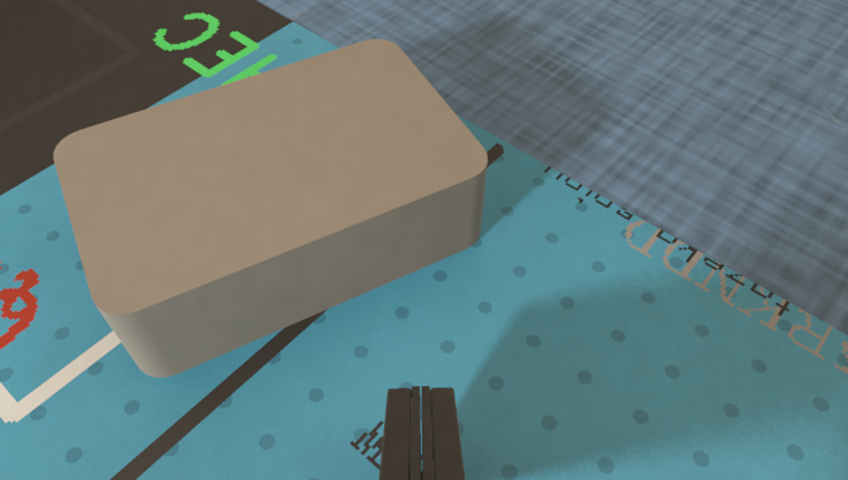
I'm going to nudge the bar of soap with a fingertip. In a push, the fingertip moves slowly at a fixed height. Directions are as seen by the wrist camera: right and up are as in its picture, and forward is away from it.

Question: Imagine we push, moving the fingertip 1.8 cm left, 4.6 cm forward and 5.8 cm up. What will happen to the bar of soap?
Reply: It slides, and turns counterclockwise by about 45° (seen from above).
